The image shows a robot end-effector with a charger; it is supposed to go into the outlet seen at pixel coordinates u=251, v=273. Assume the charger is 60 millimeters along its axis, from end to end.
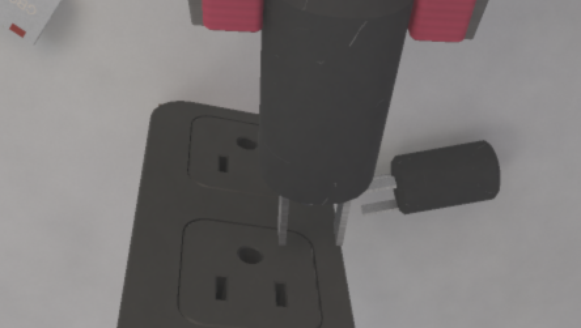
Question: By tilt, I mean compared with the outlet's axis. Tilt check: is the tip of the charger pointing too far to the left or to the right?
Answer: right
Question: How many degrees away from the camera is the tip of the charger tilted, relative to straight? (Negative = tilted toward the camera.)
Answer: 11°
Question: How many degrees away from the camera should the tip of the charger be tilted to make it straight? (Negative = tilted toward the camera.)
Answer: -11°
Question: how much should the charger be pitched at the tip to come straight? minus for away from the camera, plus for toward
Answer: +11°
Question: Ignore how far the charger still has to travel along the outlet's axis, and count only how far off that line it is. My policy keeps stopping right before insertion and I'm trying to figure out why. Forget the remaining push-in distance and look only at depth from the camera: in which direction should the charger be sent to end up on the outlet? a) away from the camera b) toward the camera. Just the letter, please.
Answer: b
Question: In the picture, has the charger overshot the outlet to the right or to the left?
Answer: It has overshot to the right.
